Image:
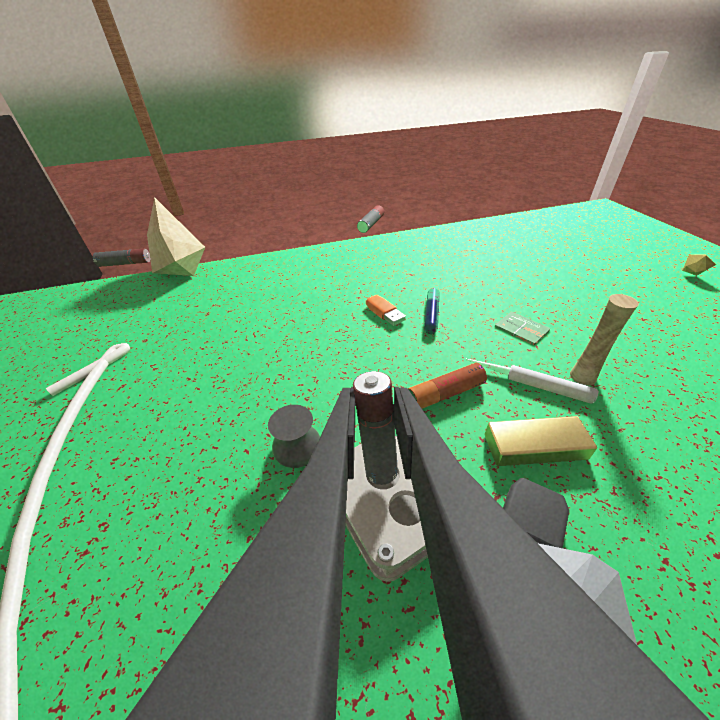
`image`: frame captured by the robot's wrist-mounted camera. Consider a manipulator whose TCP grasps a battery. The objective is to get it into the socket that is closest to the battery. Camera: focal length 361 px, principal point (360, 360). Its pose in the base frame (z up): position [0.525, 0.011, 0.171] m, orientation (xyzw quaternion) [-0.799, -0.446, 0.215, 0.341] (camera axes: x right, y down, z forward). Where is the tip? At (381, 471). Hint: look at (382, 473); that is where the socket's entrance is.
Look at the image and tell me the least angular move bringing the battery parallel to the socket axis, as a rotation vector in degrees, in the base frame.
[1, 9, 0]
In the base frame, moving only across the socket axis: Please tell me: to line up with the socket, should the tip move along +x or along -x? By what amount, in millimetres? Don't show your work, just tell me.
2.9 mm -x
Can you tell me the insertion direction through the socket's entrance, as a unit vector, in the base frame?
[0.00, 0.00, -1.00]
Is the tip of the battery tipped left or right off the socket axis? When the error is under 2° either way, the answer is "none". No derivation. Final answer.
right
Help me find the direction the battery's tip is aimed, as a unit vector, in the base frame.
[0.16, -0.02, -0.99]
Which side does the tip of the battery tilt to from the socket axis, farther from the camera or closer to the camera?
closer
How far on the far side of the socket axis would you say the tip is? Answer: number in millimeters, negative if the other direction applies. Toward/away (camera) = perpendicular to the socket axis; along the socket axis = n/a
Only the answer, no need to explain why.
-3.8
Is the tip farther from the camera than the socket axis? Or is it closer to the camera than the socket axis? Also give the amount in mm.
3.8 mm closer
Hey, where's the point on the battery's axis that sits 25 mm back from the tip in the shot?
(377, 431)
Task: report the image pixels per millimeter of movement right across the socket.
2.2
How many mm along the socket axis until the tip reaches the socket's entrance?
8.3 mm
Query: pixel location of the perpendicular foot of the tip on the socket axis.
(382, 464)
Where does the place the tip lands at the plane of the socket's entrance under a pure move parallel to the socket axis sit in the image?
(381, 481)
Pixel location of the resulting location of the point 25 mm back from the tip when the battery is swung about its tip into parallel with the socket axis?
(381, 438)
